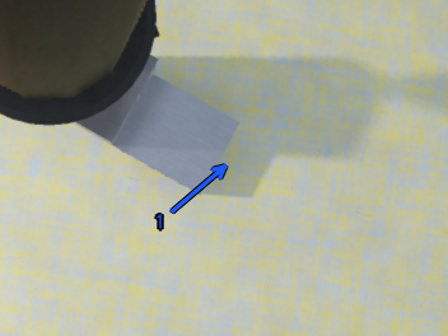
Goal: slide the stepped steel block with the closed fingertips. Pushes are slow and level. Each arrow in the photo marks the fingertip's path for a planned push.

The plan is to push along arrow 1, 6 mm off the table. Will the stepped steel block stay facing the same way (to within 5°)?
No
